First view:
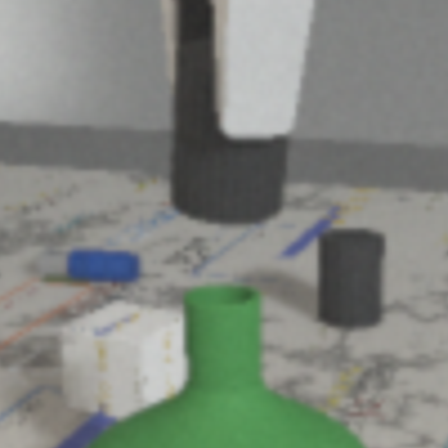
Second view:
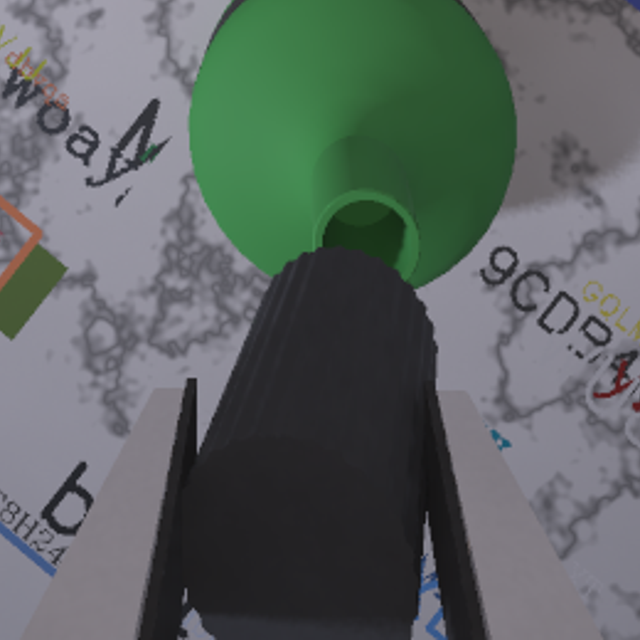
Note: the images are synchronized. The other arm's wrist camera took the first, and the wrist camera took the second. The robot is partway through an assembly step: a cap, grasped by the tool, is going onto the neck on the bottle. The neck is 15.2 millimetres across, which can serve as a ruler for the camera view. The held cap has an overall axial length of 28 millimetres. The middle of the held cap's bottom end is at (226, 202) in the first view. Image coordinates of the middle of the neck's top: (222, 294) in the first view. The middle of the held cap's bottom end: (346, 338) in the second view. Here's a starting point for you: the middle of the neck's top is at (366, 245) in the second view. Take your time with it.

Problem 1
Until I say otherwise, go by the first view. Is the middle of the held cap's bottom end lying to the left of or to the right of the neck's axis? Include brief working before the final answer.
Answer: Leading end at (226, 202), neck at (222, 294)
Gap along the axis ≈ 19.1 mm
Pushed straight on, it lands at (228, 300)
Its miss has a component of 5.8 px to the right
Scale that way ≈ 5.23 px/mm
Offset = 5.8 / 5.23 = 1.1 mm
Answer: Right
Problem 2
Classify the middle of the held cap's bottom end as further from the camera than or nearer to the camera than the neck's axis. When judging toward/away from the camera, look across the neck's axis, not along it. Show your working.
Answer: The first view: leading end at (226, 202), neck at (222, 294)
The second view: leading end at (346, 338), neck at (366, 245)
Let g be the gap along the axis, d the offset away from the first view's camera, and s the offset to the right in the first view
s ≈ 1.1 mm
In the first view it looks 17.2 mm out along the axis: 0.95 g + 0.3 d = 17.2
In the second view it looks -3.8 mm across the axis (right is positive): 0.9 d - 0.43 s = -3.8
Solving: g = 19.3 mm, d = -3.7 mm
Answer: Nearer
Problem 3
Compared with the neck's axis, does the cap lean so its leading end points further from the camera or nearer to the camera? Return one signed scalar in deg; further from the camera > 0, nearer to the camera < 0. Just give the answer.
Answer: 11
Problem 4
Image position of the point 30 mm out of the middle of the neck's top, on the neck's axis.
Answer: (219, 140)
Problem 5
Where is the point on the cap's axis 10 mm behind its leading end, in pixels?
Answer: (229, 151)
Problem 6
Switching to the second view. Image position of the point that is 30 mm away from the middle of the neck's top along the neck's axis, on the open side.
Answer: (388, 413)
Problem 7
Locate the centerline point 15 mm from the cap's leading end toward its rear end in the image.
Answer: (321, 440)
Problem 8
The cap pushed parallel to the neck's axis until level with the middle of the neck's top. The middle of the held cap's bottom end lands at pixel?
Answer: (339, 244)
